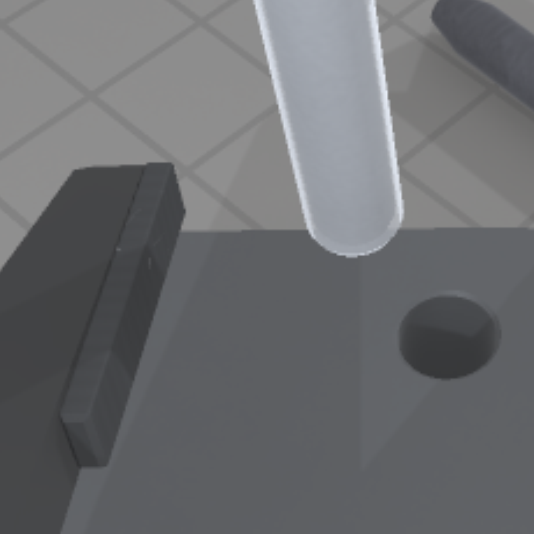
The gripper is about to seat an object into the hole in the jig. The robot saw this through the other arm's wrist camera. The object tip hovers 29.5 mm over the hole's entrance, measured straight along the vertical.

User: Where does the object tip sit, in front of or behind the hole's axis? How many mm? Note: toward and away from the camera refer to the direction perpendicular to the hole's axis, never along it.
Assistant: 6.2 mm in front
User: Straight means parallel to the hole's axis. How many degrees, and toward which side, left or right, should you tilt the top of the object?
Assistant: 2.9 degrees, right
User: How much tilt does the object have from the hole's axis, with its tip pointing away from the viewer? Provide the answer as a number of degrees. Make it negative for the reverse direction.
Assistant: 3.5
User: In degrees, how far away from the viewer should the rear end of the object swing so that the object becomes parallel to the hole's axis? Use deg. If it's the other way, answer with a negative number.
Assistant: 3.5
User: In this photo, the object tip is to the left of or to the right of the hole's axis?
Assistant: left
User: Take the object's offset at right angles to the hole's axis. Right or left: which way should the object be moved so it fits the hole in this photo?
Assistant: right
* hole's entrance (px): (447, 334)
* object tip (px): (355, 219)
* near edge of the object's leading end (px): (356, 256)
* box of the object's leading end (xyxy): [311, 183, 399, 256]
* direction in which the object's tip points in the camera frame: [-0.05, 0.58, 0.82]
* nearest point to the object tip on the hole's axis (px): (445, 160)
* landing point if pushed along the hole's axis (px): (370, 390)
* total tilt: 4.6°
